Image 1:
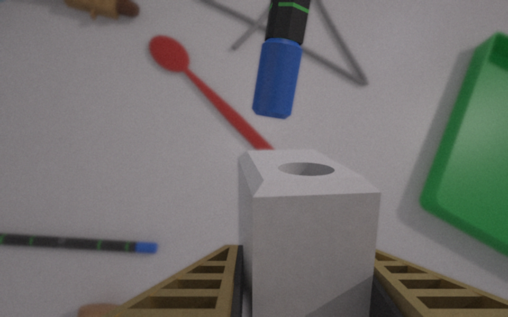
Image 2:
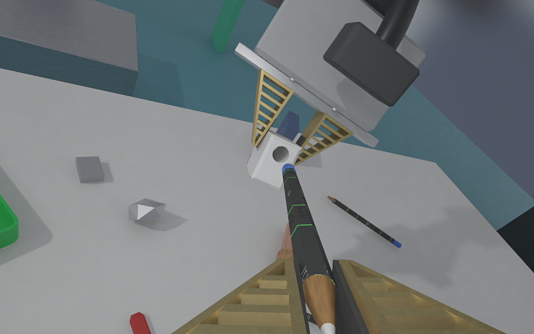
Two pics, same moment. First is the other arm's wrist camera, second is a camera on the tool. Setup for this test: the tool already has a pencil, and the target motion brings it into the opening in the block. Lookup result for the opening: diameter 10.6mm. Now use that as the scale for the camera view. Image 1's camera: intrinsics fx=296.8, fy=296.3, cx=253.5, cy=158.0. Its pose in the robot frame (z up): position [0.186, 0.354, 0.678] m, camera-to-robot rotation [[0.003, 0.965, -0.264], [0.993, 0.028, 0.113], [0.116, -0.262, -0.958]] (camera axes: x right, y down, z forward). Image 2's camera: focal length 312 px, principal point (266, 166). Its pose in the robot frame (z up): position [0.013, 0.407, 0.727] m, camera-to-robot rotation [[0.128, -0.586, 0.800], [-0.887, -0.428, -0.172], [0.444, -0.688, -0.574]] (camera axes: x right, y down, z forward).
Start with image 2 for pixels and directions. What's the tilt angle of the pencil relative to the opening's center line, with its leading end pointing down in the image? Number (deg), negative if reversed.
3.0
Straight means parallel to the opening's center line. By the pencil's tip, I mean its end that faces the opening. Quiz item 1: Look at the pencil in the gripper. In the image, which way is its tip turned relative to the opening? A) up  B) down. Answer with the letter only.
B
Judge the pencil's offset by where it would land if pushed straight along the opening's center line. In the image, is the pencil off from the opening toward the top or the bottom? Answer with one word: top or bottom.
bottom
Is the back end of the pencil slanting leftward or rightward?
It slants leftward.
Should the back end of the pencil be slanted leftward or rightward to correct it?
It should be slanted rightward.
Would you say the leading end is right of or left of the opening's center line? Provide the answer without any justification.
right
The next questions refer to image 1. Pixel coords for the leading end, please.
(270, 117)
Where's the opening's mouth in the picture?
(305, 168)
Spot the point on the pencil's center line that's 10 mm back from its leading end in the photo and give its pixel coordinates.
(279, 65)
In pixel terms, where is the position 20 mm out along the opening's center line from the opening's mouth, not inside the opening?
(310, 57)
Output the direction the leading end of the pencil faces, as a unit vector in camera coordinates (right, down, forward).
[-0.16, 0.97, 0.17]
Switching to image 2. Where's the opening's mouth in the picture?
(280, 154)
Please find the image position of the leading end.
(288, 169)
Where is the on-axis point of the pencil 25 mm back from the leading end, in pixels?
(290, 178)
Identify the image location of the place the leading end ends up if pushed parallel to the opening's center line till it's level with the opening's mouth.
(285, 166)
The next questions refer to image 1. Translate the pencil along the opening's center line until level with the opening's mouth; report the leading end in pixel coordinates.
(269, 162)
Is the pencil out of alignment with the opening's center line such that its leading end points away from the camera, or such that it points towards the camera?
towards
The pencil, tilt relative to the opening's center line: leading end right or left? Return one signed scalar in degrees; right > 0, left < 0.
-8.6
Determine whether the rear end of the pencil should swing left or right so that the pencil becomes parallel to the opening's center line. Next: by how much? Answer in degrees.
8.6 deg left
